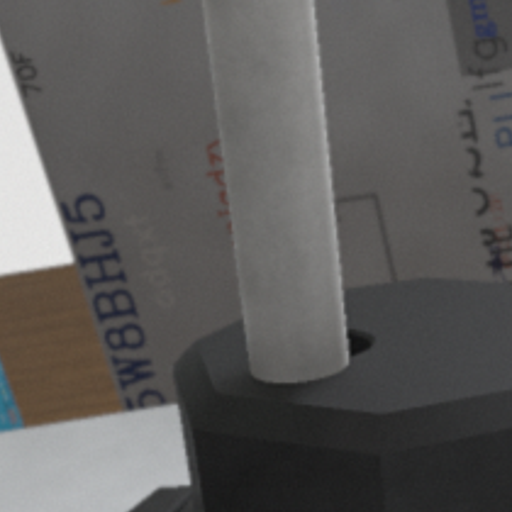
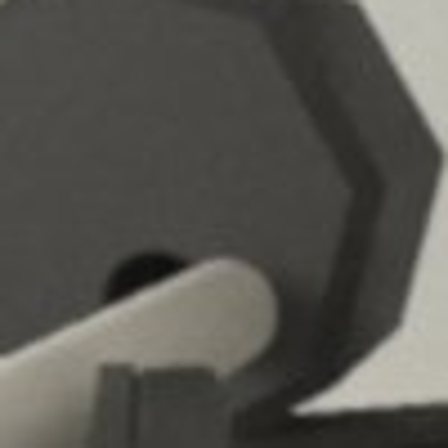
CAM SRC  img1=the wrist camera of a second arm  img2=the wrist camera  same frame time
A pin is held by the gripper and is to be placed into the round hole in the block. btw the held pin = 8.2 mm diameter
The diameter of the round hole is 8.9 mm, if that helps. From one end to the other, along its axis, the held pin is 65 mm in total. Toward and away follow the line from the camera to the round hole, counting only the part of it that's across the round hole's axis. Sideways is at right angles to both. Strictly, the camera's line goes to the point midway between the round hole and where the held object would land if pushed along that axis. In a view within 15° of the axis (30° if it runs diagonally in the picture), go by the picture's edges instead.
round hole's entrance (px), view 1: (322, 345)
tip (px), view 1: (300, 365)
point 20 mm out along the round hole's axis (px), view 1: (298, 124)
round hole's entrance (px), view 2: (156, 308)
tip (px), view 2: (226, 311)
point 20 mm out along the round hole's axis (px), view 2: (70, 352)
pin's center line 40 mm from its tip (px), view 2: (45, 416)
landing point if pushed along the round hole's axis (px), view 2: (227, 311)
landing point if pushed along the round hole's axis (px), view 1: (300, 367)
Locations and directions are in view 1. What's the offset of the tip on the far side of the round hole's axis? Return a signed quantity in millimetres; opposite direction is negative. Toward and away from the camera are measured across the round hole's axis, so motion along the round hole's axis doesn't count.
-5.5
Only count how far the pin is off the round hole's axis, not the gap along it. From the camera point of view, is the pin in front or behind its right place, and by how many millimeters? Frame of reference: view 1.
In front, 5.5 mm
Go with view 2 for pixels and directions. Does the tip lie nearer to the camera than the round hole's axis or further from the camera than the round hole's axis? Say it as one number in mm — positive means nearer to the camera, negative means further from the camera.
5.1
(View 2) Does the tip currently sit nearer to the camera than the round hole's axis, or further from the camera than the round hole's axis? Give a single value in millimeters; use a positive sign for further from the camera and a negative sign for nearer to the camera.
-5.1
